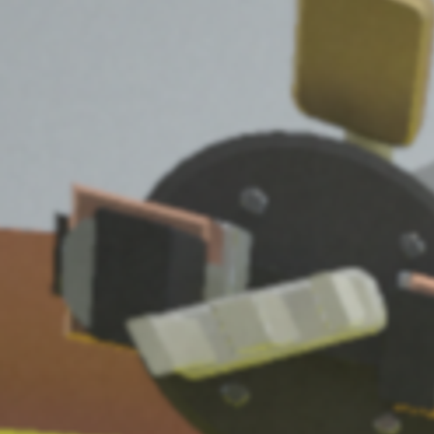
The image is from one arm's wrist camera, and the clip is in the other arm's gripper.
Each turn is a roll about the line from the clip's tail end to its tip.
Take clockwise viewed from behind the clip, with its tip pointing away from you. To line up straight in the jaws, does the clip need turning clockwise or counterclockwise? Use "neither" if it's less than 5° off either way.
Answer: counterclockwise
